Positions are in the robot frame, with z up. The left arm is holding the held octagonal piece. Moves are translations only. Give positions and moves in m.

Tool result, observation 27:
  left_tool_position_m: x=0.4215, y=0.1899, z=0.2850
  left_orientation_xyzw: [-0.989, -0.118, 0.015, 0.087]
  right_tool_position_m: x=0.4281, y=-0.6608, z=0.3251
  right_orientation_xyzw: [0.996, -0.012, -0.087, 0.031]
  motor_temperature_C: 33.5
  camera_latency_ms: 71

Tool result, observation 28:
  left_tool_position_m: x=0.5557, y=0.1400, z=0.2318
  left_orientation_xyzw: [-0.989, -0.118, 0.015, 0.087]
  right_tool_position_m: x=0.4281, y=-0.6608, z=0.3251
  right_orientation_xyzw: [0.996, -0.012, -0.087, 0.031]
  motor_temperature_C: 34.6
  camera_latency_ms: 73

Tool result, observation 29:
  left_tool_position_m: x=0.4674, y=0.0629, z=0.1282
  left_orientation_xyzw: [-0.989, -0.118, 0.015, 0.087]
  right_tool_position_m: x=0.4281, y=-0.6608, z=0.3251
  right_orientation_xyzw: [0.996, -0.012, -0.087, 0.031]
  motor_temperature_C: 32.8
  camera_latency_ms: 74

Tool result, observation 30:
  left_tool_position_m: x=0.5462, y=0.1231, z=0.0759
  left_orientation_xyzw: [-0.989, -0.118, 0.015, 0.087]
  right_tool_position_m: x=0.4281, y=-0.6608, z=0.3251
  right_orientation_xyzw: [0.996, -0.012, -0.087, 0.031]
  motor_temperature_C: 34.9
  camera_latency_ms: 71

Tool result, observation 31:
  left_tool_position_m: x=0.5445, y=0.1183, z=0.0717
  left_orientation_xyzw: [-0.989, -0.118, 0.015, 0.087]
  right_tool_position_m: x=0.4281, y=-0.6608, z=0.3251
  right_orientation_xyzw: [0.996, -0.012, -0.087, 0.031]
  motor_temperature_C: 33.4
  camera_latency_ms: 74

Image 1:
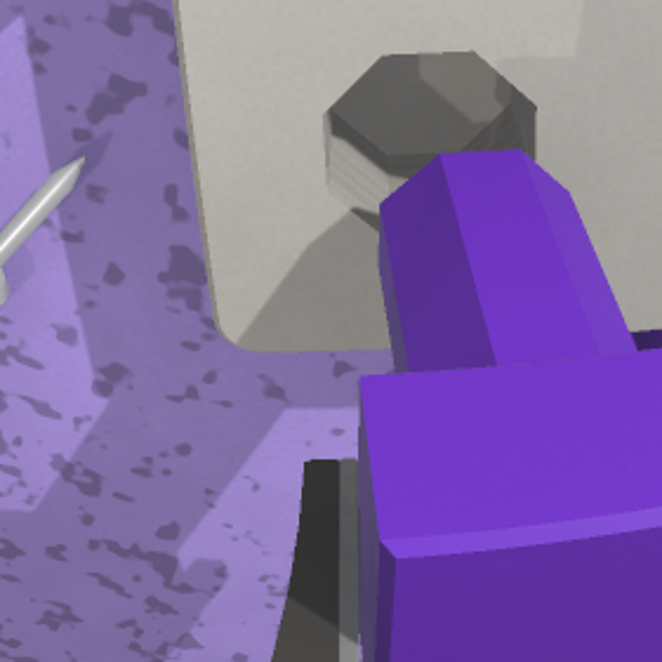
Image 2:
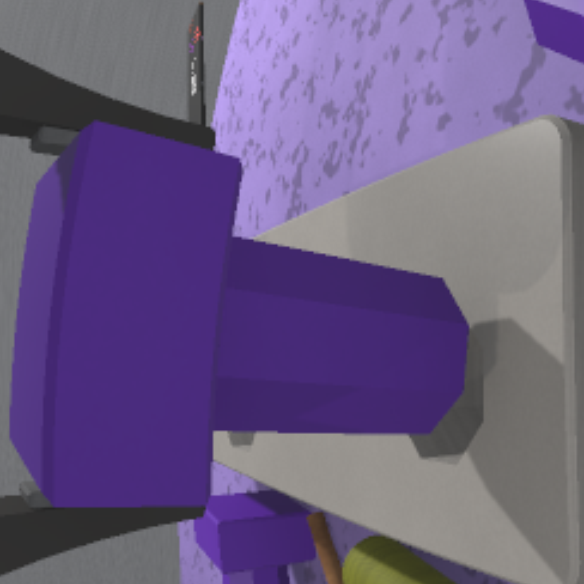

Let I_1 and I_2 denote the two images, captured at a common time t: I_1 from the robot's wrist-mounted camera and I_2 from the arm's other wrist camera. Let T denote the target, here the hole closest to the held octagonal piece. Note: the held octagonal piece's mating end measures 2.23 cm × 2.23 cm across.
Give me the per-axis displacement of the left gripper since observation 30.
x=-0.0017, y=-0.0048, z=-0.0042
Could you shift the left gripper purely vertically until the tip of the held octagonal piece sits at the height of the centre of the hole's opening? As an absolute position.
x=0.5445, y=0.1183, z=0.0651
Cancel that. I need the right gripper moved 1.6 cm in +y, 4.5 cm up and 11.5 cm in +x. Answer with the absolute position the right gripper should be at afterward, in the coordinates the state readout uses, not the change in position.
x=0.5431, y=-0.6448, z=0.3701
